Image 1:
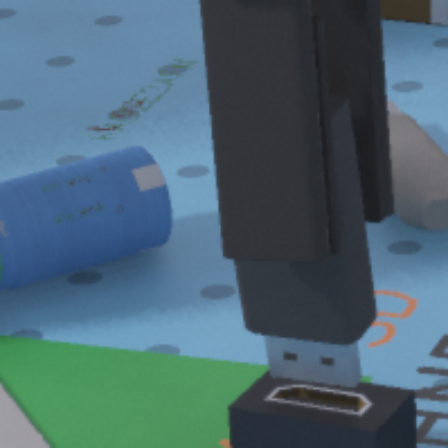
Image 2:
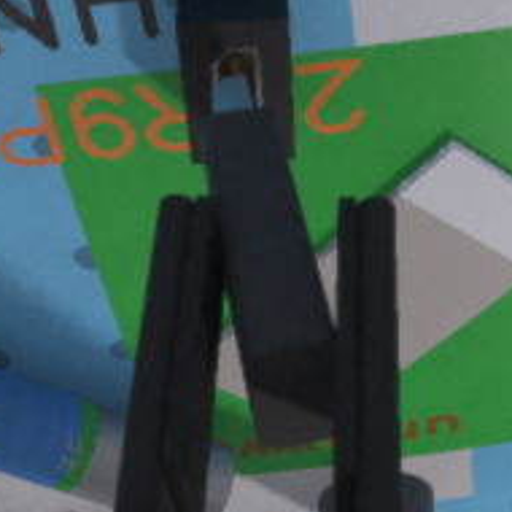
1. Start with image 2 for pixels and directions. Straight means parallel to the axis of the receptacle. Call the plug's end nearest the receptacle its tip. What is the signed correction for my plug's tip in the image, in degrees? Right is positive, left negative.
8°
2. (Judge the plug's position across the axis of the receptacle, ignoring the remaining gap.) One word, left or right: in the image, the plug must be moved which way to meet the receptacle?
right
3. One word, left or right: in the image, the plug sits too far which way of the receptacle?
left
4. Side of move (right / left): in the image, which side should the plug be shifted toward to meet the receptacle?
Right
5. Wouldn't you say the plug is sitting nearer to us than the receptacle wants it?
No
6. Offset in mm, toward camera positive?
-0.8 mm
